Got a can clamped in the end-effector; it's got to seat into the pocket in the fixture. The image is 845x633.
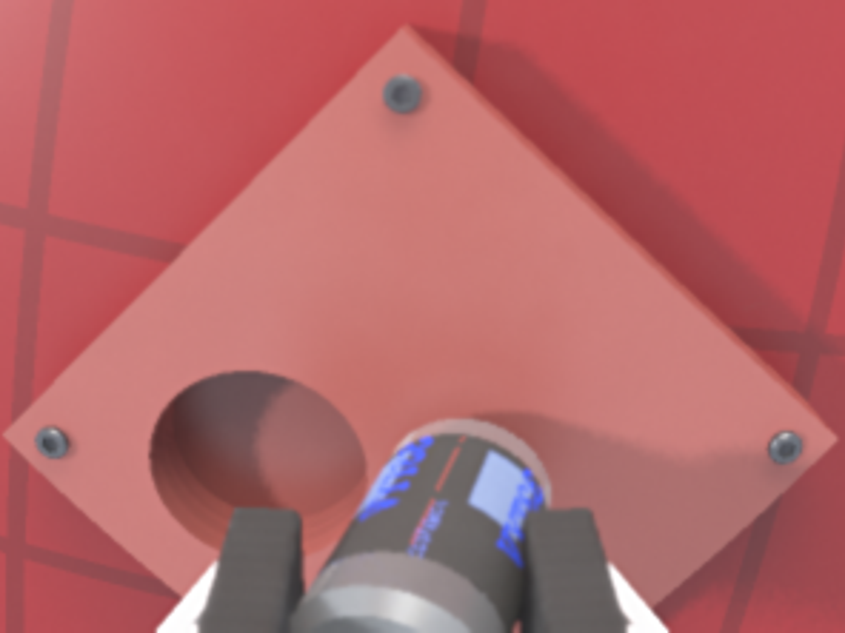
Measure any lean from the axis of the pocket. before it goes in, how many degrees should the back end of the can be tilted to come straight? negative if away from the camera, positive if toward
+5°
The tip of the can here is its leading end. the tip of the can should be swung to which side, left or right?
left
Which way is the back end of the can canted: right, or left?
It's canted left.
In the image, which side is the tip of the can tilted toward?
Right
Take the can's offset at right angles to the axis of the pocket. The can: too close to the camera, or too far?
Too close
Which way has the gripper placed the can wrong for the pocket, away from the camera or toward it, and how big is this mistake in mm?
Toward the camera, 5 mm.
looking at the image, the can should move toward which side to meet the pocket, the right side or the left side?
the left side
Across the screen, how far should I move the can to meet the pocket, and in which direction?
27 mm to the left
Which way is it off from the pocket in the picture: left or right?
Right
